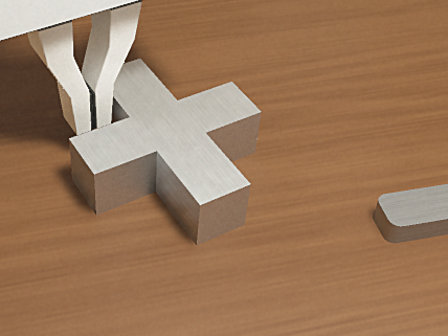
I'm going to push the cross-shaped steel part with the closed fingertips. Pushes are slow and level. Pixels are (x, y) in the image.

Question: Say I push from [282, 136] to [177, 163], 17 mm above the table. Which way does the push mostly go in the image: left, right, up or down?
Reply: left

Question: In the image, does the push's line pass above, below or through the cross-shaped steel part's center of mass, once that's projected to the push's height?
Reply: Below it

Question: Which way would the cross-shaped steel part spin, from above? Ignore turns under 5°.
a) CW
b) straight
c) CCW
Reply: a
